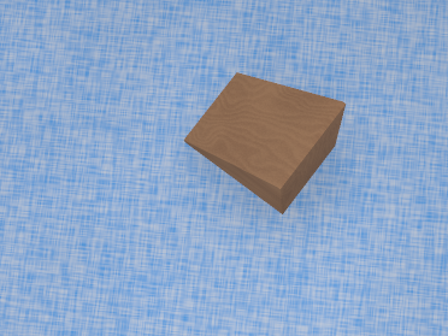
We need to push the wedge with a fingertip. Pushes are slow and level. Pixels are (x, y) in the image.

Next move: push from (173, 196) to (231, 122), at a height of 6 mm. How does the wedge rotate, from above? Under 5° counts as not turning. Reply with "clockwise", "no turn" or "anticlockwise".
clockwise
